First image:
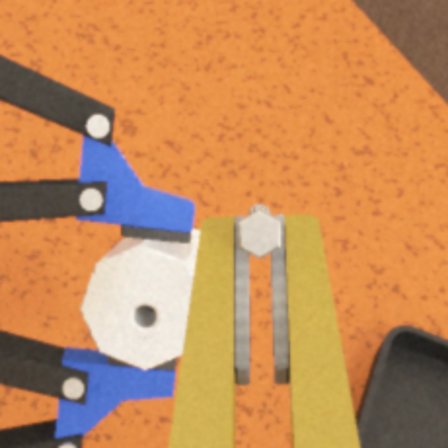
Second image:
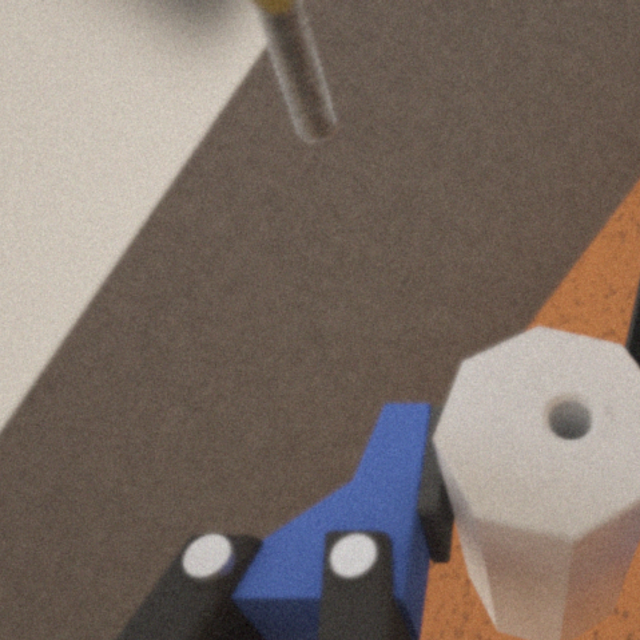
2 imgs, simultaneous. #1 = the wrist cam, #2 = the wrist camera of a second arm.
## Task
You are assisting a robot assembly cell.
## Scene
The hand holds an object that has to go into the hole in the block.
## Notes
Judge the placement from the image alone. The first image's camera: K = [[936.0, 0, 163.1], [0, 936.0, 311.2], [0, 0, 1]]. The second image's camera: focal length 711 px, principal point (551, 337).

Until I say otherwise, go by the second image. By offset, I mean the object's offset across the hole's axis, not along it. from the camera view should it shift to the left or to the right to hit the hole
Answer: to the right
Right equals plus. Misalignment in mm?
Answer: -21.3 mm
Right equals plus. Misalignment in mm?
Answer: -21.3 mm
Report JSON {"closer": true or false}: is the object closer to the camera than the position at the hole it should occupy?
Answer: {"closer": false}
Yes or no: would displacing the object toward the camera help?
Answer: Yes
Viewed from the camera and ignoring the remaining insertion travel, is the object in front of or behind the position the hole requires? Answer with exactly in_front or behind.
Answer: behind
